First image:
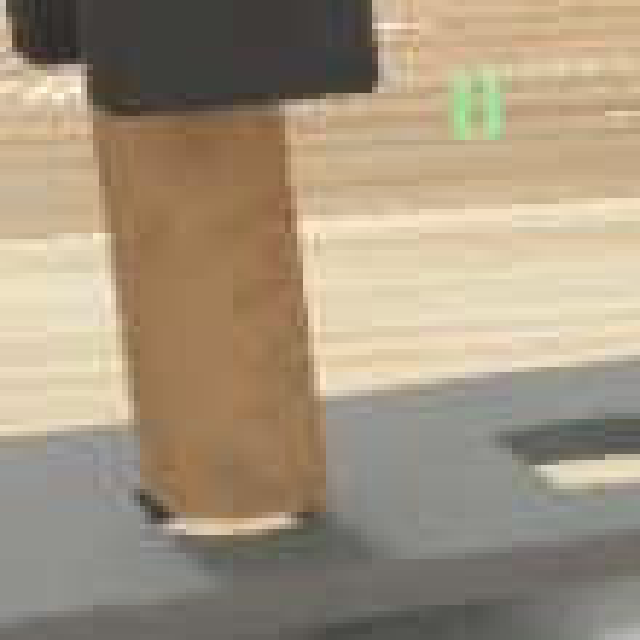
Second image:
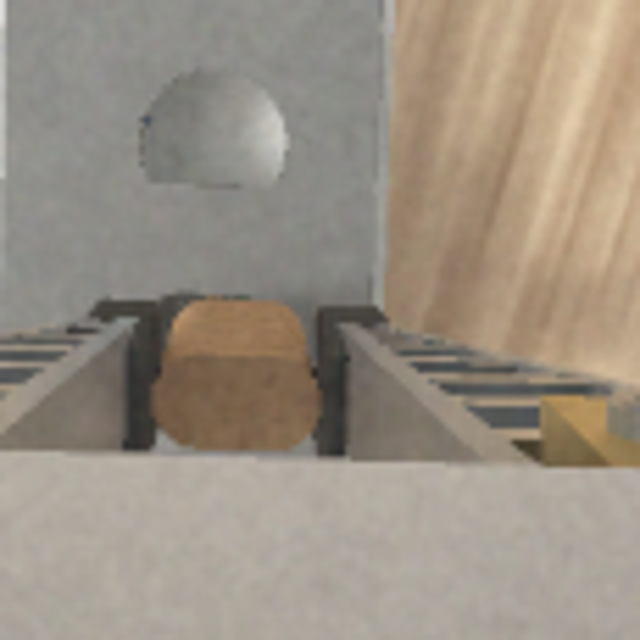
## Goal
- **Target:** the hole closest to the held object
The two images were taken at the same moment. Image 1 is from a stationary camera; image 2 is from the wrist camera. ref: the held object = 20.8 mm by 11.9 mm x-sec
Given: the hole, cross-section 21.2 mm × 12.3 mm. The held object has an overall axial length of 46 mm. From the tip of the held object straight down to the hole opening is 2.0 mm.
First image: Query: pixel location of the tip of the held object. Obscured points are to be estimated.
(233, 488)
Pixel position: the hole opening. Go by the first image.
(226, 501)
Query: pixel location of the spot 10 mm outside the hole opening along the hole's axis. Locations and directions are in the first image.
(209, 368)
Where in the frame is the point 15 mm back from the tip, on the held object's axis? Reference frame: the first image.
(207, 284)
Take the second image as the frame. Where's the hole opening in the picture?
(207, 332)
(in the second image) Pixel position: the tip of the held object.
(238, 337)
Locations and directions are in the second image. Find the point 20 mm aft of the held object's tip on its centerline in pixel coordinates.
(237, 361)
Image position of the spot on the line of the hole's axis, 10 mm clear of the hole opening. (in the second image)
(205, 343)
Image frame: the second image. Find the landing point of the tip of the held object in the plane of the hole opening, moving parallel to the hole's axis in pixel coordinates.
(238, 334)
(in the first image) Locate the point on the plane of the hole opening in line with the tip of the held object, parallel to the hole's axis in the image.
(237, 515)
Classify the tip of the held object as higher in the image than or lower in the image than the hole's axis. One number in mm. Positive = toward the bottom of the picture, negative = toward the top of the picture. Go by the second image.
0.4
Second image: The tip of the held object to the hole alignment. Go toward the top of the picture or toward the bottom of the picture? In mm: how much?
0.4 mm up
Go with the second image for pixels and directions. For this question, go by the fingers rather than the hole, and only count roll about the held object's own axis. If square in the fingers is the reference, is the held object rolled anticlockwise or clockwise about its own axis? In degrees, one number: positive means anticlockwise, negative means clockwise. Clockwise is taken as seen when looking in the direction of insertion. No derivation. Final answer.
0
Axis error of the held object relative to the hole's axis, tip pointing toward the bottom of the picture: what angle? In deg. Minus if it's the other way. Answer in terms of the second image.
0
